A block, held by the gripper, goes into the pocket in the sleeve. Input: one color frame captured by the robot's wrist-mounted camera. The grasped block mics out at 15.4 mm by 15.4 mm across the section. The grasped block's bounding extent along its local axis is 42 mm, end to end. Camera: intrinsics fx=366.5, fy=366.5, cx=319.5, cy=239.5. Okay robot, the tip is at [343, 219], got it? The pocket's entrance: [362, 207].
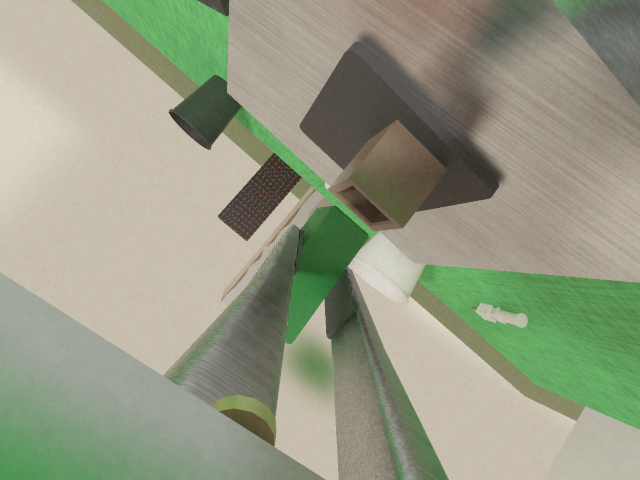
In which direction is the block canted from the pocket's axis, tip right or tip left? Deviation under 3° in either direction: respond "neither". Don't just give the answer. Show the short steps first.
Tip at [343, 219]
20 mm back along its center line: [307, 268]
If it were straight, that would be at [305, 266]
The difference has a component of 2.6 px right
At about 3.12 px/mm, that's 2.6 / 3.12 = 0.8 mm
Its rear end leans asin(0.8 / 20) = 2° that way, so its tip points left
=> neither
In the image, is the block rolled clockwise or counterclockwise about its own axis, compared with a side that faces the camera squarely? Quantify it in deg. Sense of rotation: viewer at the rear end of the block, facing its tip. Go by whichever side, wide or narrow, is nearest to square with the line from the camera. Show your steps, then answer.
Across its tip, its midline runs from [328, 206] to [358, 232]
Square to the camera, that would run from [326, 207] to [360, 232]
So it's rolled about 18° clockwise
=> Clockwise, 18°
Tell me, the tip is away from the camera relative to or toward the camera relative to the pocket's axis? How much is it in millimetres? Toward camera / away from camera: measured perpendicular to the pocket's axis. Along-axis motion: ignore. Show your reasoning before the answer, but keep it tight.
Tip at [343, 219], pocket at [362, 207]
Gap along the axis ≈ 11.7 mm
Pushed straight in, it lands at [364, 193]
Its miss has a component of 12.2 px toward the camera
Scale that way ≈ 0.94 px/mm
Offset = 12.2 / 0.94 = 13.0 mm
=> Toward, 13.0 mm
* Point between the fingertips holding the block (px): [313, 257]
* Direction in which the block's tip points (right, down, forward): [0.59, -0.79, 0.16]
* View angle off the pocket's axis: 72°
